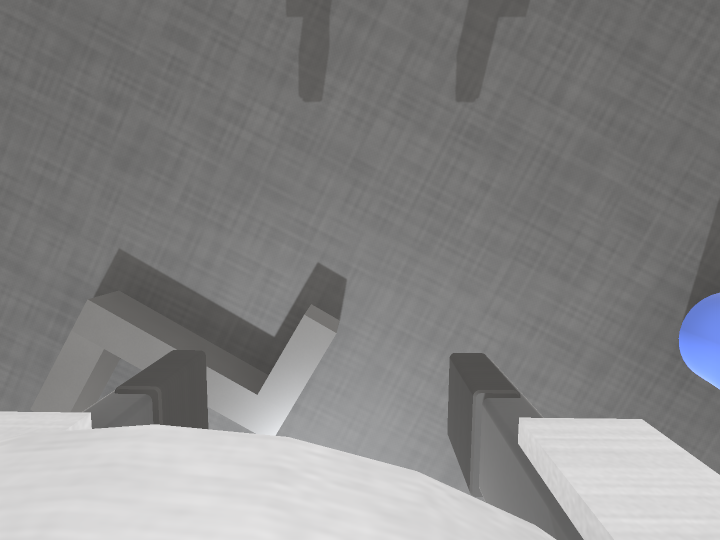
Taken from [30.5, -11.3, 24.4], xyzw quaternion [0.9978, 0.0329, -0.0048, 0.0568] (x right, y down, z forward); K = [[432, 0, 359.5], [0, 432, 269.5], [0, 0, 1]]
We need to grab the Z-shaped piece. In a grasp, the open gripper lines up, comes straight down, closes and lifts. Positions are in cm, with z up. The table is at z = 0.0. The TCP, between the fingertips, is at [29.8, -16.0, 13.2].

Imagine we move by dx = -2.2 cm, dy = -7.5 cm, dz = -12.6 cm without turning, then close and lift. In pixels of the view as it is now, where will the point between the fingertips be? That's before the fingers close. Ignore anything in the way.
[301, 428]

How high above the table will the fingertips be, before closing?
0.6 cm

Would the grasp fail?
Yes.
